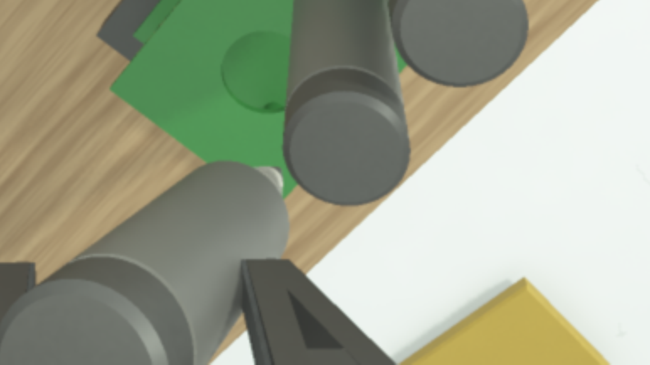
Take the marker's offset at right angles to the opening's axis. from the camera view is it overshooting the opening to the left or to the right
to the right
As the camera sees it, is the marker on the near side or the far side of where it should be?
the far side
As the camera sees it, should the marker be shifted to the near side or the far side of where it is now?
the near side
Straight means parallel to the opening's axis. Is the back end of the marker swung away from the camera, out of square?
No
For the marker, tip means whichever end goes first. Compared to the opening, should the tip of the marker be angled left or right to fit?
Left.
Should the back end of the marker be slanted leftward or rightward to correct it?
It should be slanted rightward.
